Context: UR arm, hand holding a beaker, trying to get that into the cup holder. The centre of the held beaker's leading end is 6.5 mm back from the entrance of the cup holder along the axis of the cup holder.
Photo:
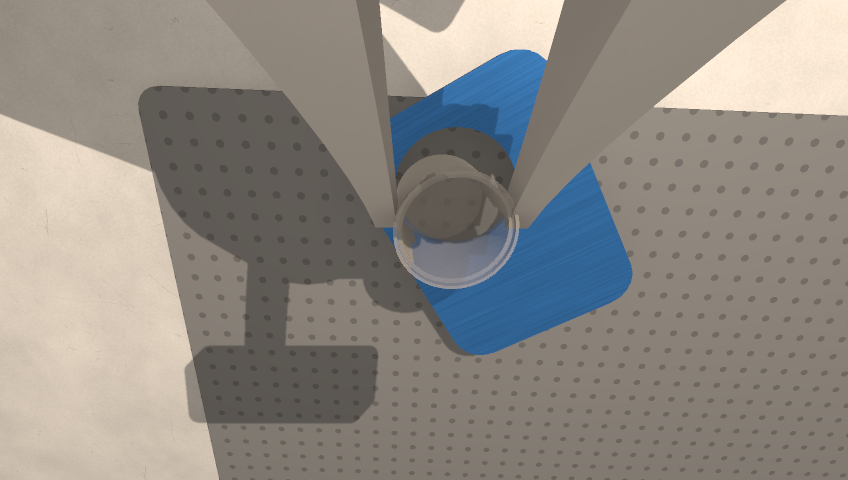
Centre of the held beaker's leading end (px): (440, 198)
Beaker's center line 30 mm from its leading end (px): (455, 229)
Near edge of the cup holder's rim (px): (446, 127)
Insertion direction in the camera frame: [0.01, -0.40, 0.92]
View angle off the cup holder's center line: 17 degrees
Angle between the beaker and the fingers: 47 degrees
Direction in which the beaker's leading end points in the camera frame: [-0.12, -0.39, 0.91]
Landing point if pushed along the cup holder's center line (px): (439, 193)
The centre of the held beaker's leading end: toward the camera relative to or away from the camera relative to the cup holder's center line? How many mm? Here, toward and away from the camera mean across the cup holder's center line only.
Away, 0.8 mm
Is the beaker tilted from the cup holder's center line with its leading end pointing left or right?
Left
